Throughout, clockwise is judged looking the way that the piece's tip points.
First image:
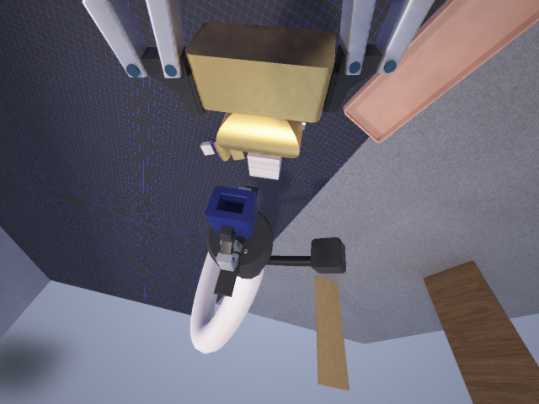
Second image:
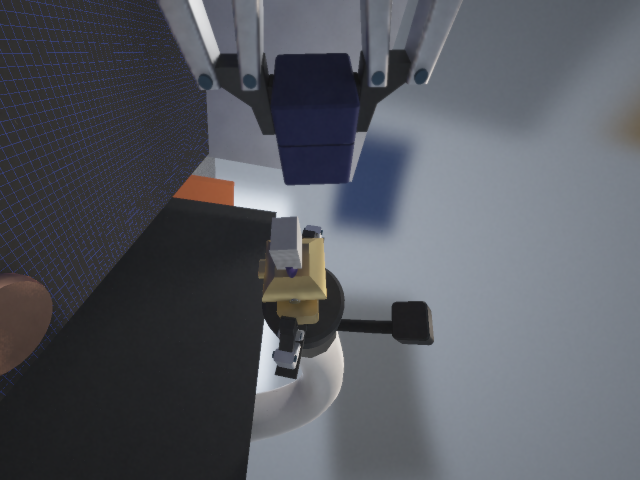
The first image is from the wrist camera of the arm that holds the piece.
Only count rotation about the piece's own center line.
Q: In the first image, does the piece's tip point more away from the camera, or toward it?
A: Away
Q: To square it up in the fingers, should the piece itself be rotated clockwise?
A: No
